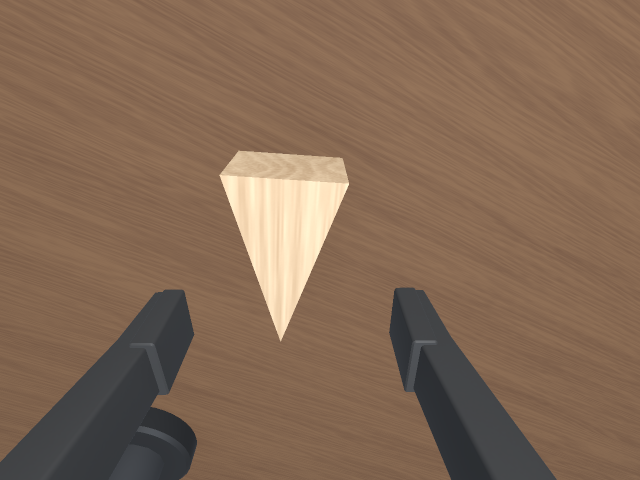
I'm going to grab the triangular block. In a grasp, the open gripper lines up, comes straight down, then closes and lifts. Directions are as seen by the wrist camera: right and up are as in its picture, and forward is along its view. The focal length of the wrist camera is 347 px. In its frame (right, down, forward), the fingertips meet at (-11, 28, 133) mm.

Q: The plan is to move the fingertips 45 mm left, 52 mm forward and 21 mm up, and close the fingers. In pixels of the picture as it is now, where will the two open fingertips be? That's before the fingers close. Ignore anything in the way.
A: (143, 253) and (287, 252)

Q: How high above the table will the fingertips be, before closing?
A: 30 mm

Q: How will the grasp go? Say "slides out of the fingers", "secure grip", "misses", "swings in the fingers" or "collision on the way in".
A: collision on the way in

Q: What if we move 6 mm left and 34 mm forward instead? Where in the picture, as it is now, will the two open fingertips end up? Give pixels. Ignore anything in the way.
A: (203, 298) and (364, 296)

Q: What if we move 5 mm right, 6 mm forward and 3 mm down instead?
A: (208, 317) and (401, 315)

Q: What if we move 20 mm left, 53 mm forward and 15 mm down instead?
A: (189, 319) and (333, 318)
